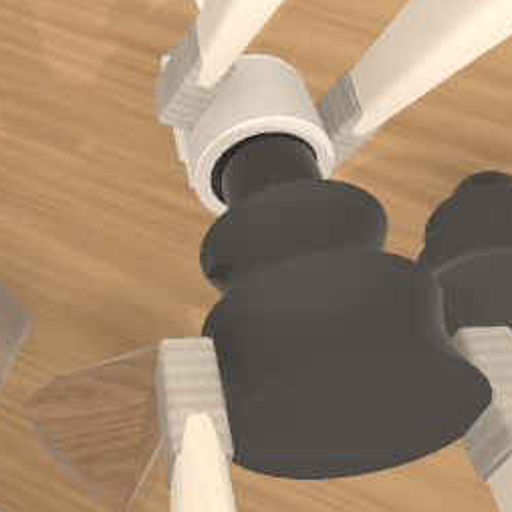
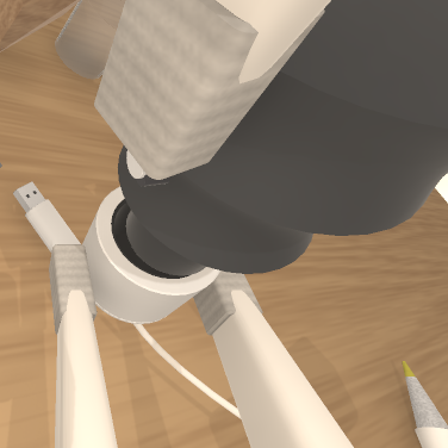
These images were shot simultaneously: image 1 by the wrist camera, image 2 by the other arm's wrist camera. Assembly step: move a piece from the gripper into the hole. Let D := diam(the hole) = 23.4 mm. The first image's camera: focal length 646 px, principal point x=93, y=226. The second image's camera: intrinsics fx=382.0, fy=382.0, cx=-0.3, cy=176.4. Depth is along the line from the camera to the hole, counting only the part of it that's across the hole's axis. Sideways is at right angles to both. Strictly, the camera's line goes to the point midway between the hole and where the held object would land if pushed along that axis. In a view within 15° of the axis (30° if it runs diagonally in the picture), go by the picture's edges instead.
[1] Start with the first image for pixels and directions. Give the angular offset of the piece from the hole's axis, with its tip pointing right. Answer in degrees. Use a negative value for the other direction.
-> 0

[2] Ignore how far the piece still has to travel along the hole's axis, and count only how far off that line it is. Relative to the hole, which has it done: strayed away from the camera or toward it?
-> toward

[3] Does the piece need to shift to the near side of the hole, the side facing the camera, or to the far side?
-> far

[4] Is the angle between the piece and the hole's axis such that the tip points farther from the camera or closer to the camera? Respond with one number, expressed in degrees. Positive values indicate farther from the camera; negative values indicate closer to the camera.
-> 0

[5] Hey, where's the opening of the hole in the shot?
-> x=263, y=174

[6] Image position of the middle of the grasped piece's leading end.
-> x=267, y=172

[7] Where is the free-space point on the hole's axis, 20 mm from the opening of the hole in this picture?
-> x=282, y=234

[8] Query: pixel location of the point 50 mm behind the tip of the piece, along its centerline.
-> x=327, y=355

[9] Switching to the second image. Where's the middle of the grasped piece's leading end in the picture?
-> x=167, y=236

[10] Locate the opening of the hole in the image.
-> x=159, y=232

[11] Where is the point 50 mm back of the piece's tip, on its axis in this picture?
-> x=296, y=84

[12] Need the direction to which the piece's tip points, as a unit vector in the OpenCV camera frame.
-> [-0.02, 0.58, 0.82]

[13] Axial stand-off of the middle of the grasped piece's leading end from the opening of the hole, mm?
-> 2.3 mm

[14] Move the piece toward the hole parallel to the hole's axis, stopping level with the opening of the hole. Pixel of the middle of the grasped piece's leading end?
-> x=164, y=239

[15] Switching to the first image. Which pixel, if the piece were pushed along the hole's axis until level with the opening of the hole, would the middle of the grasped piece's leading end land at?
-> x=265, y=166

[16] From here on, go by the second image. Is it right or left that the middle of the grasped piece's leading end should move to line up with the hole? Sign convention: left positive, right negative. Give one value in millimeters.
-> 2.1
